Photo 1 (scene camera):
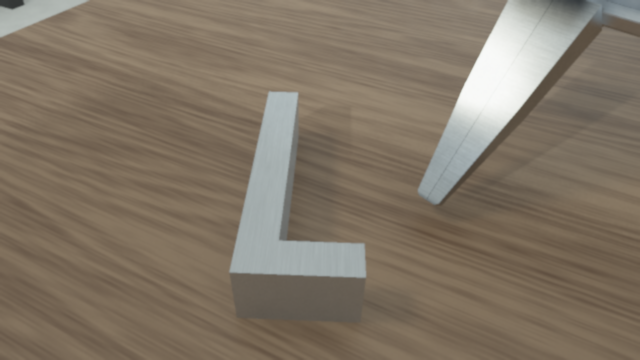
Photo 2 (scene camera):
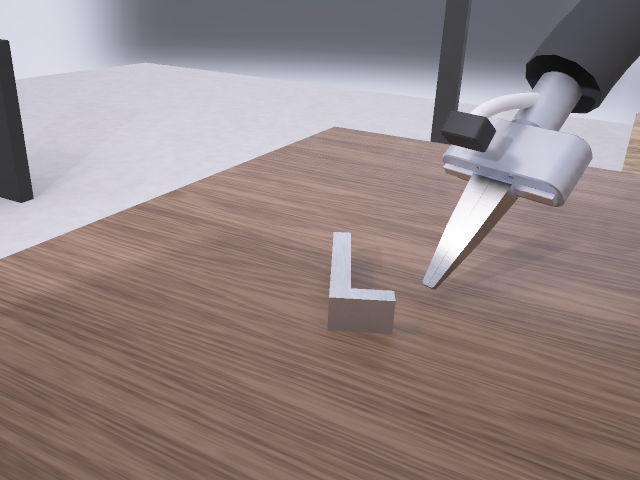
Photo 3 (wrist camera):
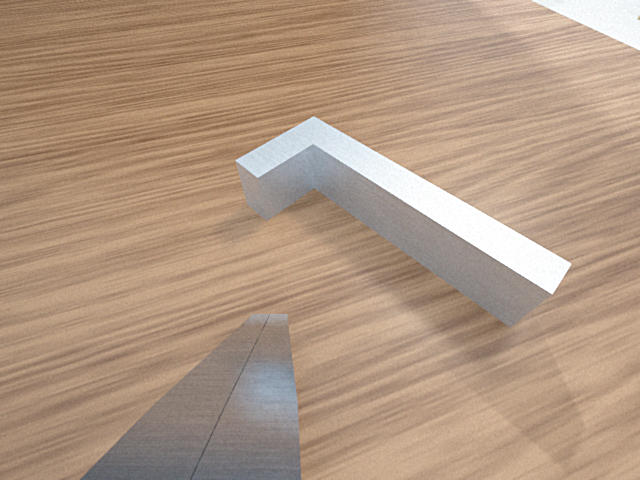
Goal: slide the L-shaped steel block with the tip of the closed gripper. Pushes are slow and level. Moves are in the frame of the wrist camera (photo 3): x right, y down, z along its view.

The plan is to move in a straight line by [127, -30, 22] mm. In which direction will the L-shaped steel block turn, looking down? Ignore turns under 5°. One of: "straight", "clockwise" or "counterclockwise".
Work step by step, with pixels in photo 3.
The push goes from [271, 318] to [556, 240].
In photo 3, it goes mostly right.
The center of mass is at [372, 200]. Projected to the push's height, it's at [371, 206].
The push's line passes below the center of mass.
Pushing right, below the center of mass, turns it counterclockwise.
Answer: counterclockwise

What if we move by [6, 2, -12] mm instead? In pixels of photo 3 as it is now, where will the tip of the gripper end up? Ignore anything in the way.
[283, 330]
